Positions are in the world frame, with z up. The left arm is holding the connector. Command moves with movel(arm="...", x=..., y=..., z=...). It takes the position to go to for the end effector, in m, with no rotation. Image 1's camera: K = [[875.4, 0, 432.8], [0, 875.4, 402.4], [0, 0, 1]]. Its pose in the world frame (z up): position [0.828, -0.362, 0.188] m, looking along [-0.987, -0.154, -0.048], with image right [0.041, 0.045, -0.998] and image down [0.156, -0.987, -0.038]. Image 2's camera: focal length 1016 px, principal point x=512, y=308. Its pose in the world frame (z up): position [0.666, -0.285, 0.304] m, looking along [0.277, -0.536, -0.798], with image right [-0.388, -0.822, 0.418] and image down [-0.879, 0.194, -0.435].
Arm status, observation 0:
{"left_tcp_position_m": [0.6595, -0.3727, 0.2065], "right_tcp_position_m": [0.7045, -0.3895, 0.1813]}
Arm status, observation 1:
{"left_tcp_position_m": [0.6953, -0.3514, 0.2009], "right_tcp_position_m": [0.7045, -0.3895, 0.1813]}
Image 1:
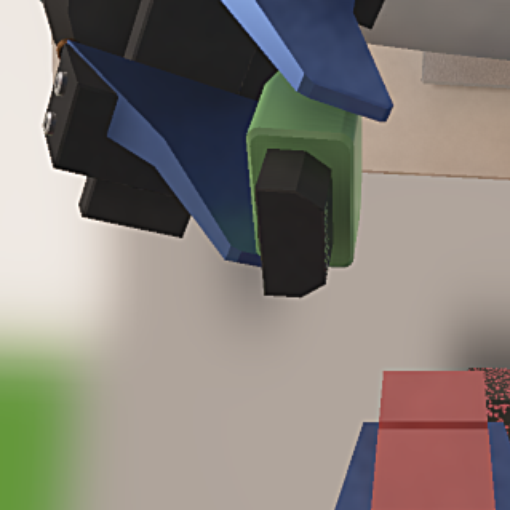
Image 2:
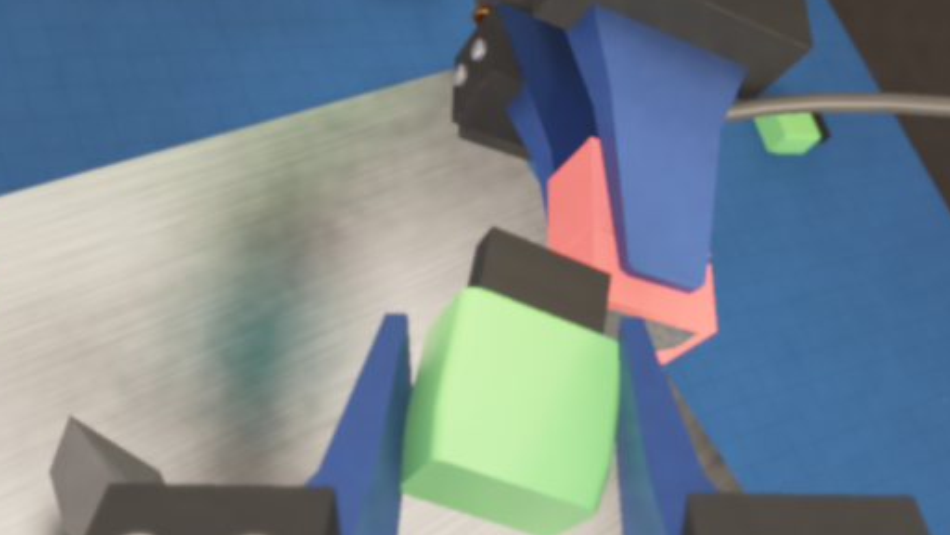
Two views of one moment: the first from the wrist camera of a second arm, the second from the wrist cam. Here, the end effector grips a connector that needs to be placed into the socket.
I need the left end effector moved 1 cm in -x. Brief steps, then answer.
Now at [0.6953, -0.3514, 0.2009]
Move by [-0.0100, 0.0000, 0.0000]
x: 0.6953 - 0.0100 = 0.6853
y: -0.3514 + 0.0000 = -0.3514
z: 0.2009 + 0.0000 = 0.2009
Final answer: movel(arm="left", x=0.6853, y=-0.3514, z=0.2009)

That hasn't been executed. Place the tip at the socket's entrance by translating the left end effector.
movel(arm="left", x=0.6888, y=-0.3779, z=0.1802)
